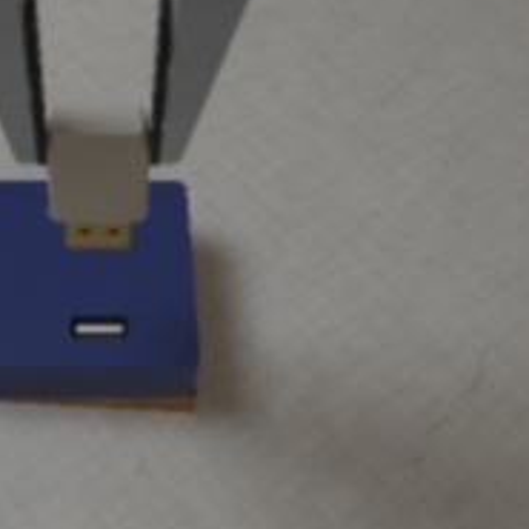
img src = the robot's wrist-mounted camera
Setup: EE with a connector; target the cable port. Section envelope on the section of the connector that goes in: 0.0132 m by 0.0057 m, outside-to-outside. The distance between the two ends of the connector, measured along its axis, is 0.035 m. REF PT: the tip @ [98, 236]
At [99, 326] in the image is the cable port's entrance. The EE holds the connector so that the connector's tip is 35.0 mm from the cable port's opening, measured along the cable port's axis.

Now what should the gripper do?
It's lined up and straight, so slide it straight in.

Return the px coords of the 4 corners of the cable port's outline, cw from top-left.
[70, 315], [128, 315], [128, 337], [69, 338]

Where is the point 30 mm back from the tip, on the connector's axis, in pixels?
[98, 136]

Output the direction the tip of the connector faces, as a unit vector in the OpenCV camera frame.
[0.00, 0.61, 0.79]

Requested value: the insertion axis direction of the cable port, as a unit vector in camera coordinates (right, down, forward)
[0.00, 0.61, 0.79]

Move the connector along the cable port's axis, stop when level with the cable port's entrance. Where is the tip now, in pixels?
[98, 326]

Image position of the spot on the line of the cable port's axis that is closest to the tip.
[99, 236]
